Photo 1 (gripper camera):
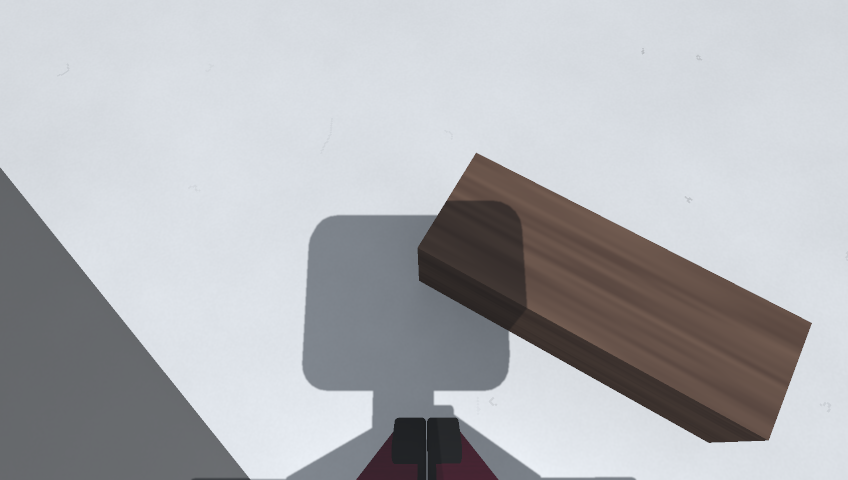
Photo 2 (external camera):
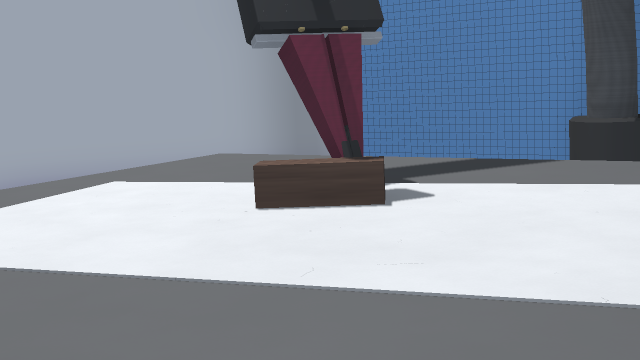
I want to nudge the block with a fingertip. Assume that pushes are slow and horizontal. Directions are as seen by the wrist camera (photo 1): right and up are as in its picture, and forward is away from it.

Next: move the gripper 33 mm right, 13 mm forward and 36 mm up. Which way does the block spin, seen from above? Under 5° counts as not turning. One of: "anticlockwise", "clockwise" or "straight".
clockwise

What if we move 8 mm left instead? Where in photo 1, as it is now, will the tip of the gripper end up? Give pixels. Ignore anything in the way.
[388, 449]

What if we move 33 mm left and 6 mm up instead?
[276, 423]
